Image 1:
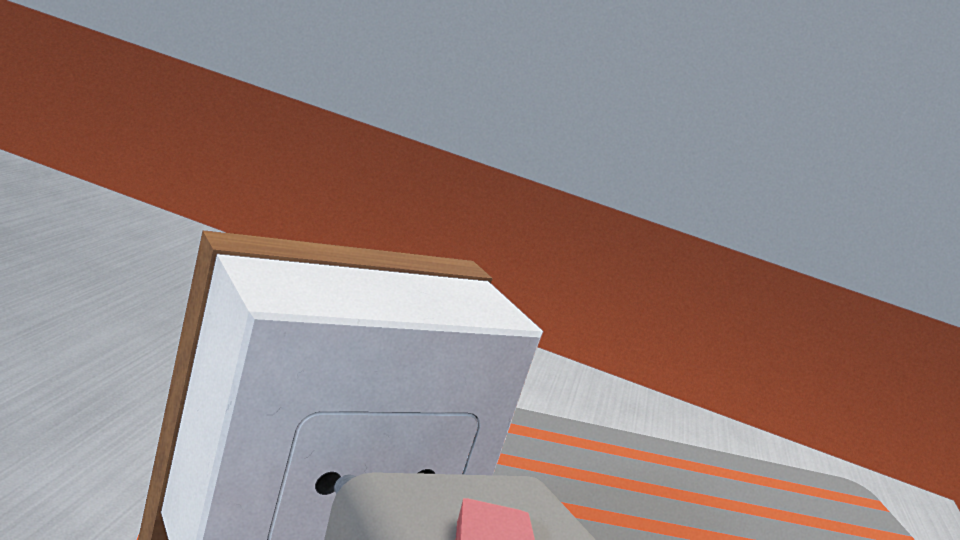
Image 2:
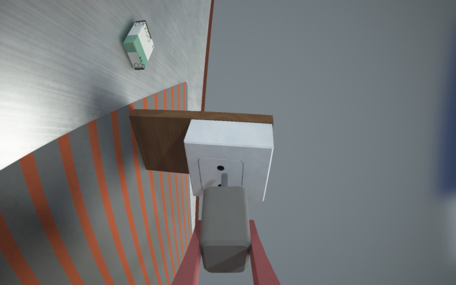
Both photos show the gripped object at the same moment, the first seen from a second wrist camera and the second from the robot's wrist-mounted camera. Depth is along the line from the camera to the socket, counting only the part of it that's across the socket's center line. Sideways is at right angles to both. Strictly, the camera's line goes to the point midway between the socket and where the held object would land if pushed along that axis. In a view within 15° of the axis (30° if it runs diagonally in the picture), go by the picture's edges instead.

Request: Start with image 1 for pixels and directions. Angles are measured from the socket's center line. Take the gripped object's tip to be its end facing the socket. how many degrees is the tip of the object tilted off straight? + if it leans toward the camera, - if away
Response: -8°
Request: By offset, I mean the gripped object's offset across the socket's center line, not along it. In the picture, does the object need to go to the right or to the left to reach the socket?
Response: It needs to go to the left.
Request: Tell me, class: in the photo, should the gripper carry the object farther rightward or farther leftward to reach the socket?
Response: It should carry it farther leftward.
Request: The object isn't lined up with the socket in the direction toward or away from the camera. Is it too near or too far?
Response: Too near
